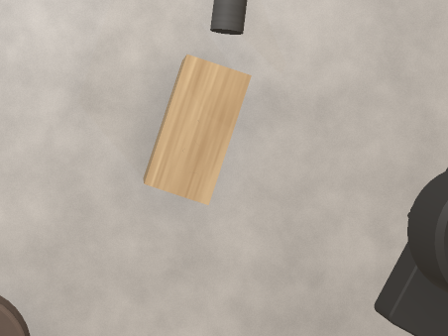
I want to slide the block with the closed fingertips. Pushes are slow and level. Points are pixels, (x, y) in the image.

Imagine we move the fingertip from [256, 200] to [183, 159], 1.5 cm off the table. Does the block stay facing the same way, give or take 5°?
No
